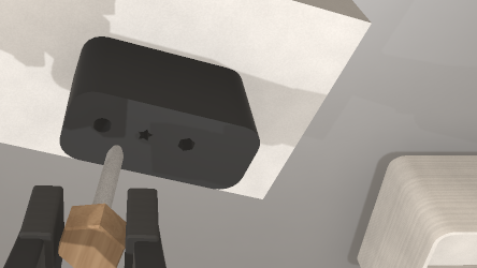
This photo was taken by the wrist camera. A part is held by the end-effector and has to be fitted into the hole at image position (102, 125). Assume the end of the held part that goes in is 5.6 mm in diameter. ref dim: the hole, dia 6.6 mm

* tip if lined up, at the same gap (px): [100, 144]
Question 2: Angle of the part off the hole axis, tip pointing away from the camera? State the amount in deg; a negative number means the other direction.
5.3
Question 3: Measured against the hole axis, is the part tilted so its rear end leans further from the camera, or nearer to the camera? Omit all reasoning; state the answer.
nearer
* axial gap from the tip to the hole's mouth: 9.2 mm
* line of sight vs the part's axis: 40.2 deg
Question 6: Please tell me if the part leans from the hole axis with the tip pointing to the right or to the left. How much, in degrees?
7.3 deg right
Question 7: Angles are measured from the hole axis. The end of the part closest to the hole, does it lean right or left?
It leans right.
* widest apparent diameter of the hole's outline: 19 px
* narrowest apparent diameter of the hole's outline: 14 px
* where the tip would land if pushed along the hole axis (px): [118, 130]
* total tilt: 9.1 deg
